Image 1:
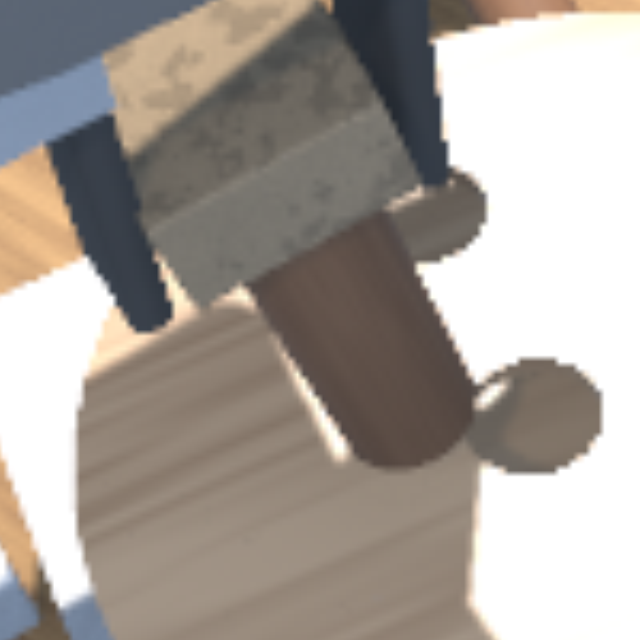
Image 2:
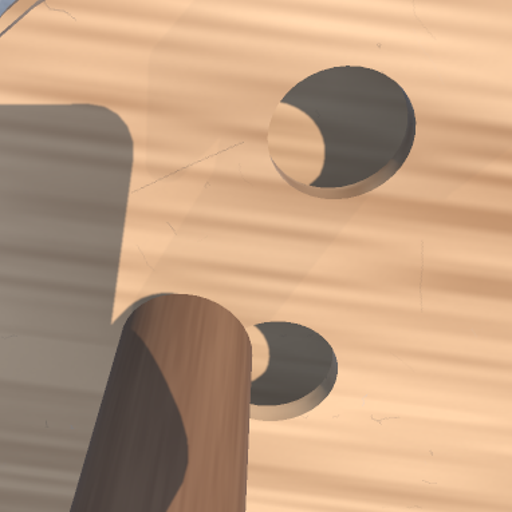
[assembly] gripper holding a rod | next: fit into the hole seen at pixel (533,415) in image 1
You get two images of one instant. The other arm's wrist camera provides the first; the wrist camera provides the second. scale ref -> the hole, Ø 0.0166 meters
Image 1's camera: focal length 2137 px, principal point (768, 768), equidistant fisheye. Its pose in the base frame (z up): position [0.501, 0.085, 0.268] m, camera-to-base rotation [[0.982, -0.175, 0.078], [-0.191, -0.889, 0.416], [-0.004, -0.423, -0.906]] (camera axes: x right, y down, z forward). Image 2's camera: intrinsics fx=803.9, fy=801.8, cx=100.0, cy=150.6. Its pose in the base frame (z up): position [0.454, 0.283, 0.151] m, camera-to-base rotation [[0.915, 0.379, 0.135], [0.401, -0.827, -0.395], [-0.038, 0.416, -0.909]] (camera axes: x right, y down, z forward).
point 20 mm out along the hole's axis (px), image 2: (302, 494)

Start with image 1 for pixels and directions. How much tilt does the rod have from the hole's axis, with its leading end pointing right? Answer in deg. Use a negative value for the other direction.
9
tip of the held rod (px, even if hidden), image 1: (411, 412)
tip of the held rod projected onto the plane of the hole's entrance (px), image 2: (185, 328)
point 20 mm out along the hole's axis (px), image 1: (515, 310)

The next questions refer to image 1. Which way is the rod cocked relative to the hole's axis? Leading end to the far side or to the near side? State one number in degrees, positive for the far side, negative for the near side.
2

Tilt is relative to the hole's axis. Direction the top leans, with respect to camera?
Toward the camera.
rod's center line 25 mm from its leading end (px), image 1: (343, 295)
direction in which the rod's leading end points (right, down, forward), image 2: [0.20, -0.39, 0.90]
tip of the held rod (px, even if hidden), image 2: (186, 343)
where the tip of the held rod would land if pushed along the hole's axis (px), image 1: (415, 426)
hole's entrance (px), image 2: (273, 372)
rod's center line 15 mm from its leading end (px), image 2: (172, 426)

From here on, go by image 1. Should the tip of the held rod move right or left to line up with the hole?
right

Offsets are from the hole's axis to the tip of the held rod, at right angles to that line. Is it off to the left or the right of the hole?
left
